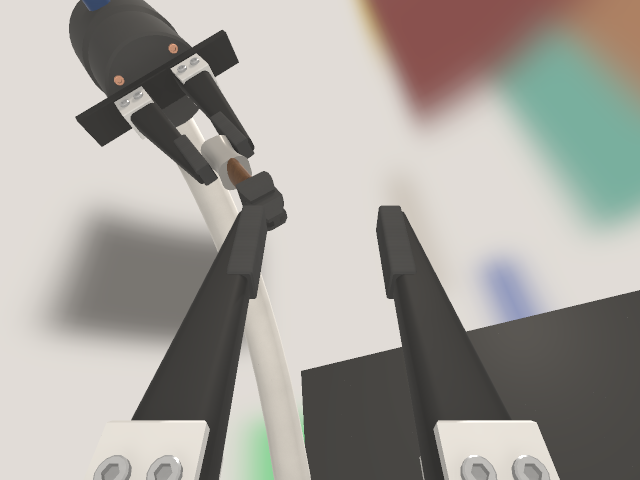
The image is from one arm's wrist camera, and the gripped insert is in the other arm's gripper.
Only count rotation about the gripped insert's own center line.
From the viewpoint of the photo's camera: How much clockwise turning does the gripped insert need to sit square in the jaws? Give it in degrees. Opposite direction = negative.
-10
